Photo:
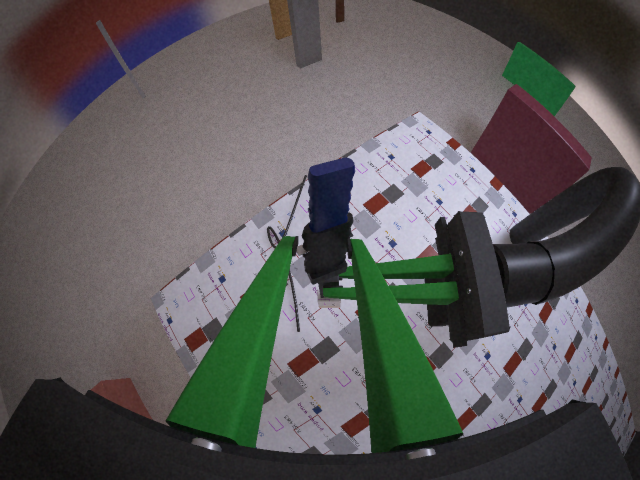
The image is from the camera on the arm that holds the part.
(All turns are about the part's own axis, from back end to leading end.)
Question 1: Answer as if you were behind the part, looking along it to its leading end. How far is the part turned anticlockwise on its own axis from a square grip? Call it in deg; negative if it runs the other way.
+26
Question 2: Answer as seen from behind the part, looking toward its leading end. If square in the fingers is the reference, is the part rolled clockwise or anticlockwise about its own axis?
Anticlockwise
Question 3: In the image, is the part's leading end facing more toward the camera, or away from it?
Away
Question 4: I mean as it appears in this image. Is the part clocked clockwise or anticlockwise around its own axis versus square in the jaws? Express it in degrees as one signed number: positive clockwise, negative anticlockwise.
-26
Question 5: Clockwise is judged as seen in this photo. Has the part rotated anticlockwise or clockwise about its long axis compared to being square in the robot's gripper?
Anticlockwise
